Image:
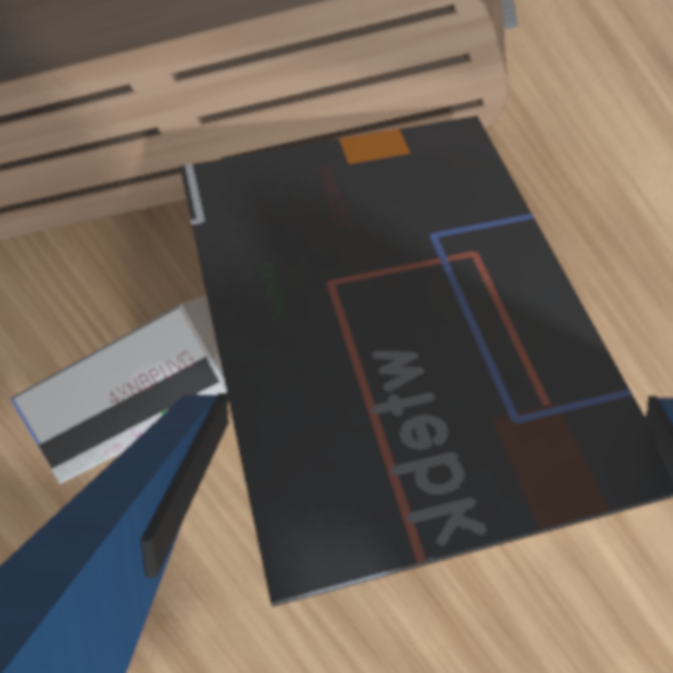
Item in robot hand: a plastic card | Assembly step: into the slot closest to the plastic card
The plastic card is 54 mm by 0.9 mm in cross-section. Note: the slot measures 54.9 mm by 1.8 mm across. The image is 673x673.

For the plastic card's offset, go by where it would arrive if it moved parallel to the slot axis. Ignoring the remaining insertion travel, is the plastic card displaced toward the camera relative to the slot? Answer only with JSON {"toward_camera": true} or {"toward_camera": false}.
{"toward_camera": true}
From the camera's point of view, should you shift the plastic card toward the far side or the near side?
The far side
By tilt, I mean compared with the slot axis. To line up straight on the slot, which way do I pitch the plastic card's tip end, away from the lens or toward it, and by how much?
Toward the lens, 7°
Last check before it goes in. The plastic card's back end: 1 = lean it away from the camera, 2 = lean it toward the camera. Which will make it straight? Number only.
1
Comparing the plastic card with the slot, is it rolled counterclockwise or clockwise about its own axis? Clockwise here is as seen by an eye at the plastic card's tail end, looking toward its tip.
Clockwise
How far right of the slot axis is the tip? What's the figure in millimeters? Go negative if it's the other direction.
1.5
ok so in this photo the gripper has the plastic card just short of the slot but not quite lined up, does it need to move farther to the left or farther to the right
farther to the left
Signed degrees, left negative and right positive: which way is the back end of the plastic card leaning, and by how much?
+16°
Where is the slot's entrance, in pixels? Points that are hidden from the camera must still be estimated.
[330, 91]
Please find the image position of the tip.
[333, 141]
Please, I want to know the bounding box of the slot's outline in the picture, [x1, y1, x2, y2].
[199, 55, 467, 124]
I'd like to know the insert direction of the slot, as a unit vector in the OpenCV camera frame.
[-0.01, -0.80, 0.60]
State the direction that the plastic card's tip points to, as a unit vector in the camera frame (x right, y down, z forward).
[-0.30, -0.73, 0.61]
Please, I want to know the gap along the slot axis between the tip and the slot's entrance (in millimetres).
17.2 mm
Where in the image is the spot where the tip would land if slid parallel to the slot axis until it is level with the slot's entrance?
[339, 80]
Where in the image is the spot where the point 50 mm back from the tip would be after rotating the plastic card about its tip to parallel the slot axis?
[311, 365]
